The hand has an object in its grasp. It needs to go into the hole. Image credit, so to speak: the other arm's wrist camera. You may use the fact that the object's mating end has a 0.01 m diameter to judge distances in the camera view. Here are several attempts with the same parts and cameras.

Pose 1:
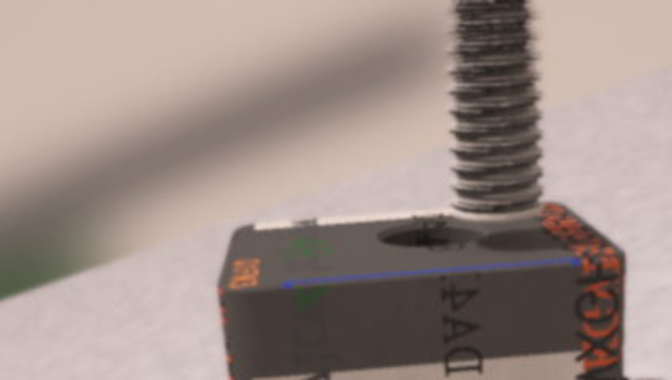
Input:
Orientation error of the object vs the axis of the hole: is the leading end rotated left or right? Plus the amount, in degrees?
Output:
0 degrees

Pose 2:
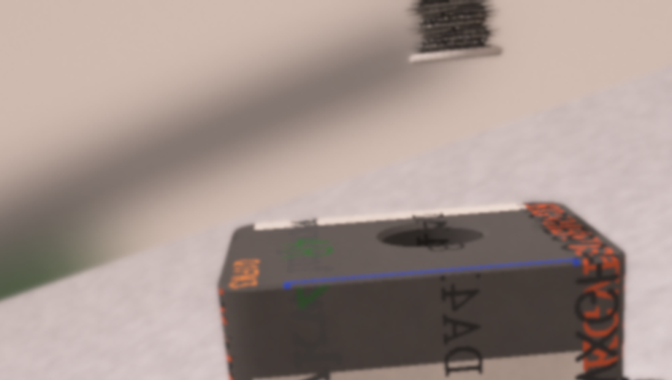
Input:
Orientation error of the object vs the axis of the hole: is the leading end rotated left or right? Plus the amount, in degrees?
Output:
2 degrees right

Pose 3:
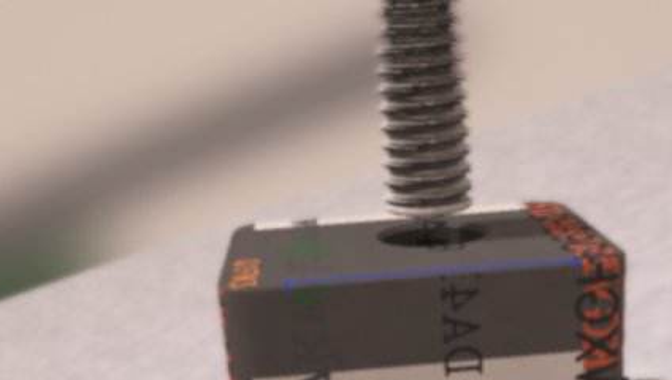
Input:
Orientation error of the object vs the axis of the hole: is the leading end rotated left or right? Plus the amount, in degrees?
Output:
0 degrees

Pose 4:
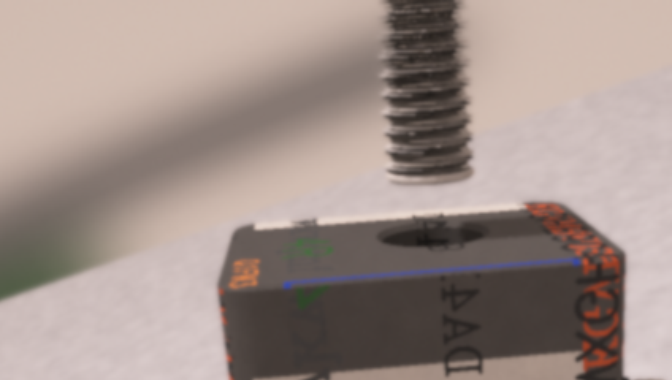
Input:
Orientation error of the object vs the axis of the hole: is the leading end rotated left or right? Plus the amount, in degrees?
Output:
0 degrees

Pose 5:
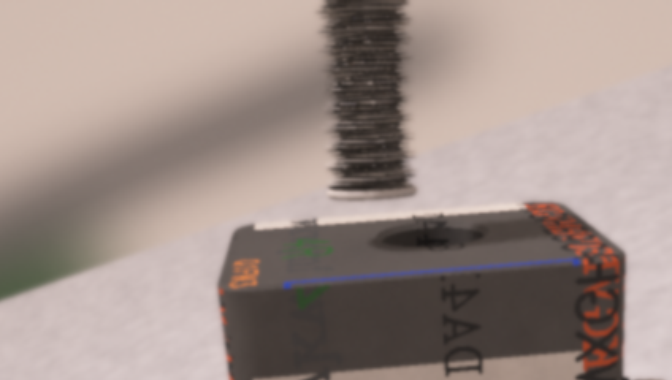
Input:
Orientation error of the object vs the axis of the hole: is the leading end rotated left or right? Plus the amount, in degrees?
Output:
1 degree left

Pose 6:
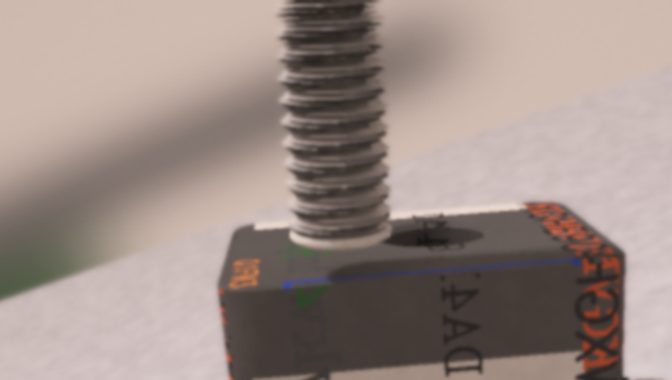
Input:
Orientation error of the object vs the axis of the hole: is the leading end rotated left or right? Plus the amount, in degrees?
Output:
2 degrees left

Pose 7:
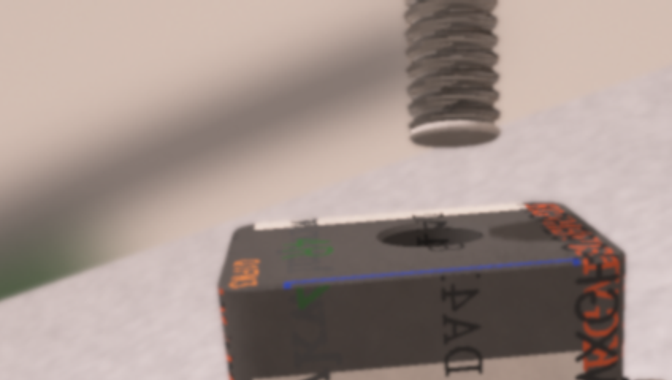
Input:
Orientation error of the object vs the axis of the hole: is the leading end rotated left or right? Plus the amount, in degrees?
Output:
0 degrees

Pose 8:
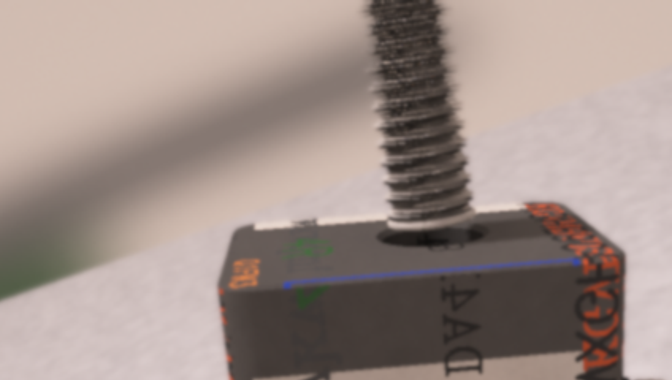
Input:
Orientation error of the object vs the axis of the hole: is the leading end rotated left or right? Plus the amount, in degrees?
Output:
5 degrees right
